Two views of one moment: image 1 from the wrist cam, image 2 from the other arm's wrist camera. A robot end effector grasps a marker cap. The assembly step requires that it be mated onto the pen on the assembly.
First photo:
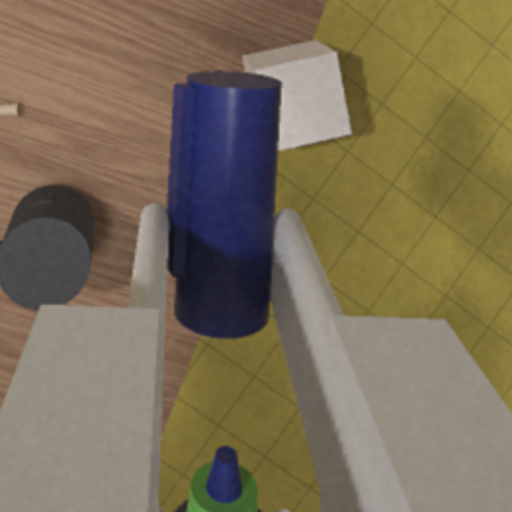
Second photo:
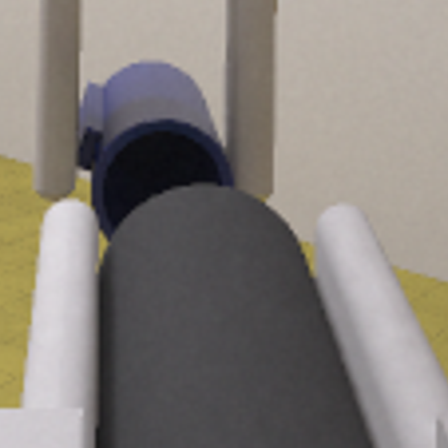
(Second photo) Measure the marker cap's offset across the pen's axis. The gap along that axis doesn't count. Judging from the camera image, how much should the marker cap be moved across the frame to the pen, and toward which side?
3.1 mm toward the right

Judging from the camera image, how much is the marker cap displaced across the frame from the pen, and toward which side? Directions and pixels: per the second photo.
3.1 mm toward the left

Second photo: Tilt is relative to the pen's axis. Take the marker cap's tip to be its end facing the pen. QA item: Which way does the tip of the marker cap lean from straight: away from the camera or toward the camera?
The tip leans 5° toward the camera.

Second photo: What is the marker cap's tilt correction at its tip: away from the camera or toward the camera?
The tip needs 5° away from the camera.

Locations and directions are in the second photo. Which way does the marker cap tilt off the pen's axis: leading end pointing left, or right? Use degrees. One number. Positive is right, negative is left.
1

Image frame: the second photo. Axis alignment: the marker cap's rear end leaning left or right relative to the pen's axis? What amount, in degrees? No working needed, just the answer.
1° left

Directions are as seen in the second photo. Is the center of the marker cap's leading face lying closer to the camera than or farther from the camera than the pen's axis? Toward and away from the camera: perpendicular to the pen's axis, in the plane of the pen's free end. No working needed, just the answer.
farther
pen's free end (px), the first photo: [226, 454]
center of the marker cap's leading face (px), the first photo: [221, 313]
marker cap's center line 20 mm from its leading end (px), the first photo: [226, 214]
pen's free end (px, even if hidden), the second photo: [193, 226]
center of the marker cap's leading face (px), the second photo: [162, 192]
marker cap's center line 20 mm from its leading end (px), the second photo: [156, 158]
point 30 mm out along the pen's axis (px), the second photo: [179, 144]
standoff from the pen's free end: 25.7 mm
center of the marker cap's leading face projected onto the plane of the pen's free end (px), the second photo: [171, 271]
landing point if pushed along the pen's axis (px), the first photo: [213, 433]

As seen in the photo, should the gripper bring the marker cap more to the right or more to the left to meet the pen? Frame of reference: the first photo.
It should bring it more to the right.

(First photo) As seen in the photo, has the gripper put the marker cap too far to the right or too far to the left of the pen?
It has put it too far to the left.

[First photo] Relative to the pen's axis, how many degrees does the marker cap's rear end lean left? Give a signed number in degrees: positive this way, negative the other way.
1

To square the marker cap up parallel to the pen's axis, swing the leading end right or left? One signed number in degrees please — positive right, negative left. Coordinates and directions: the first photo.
-1
